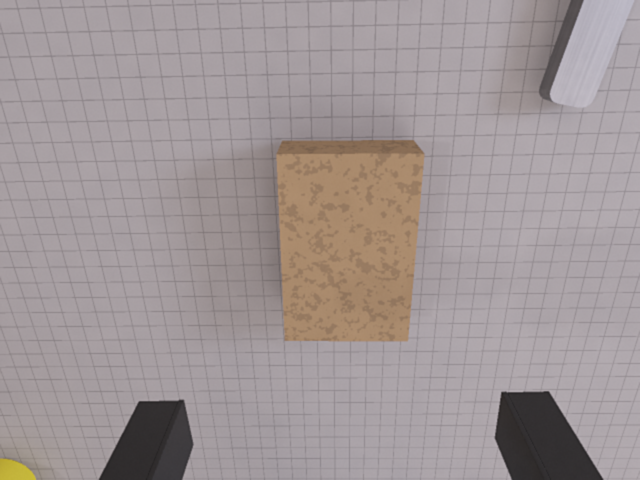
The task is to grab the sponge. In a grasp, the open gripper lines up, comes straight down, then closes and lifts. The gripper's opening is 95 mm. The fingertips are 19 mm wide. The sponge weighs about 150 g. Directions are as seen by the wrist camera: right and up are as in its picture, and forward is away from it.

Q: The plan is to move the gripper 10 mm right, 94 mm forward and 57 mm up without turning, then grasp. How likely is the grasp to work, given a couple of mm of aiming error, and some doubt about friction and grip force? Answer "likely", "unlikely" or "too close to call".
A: likely
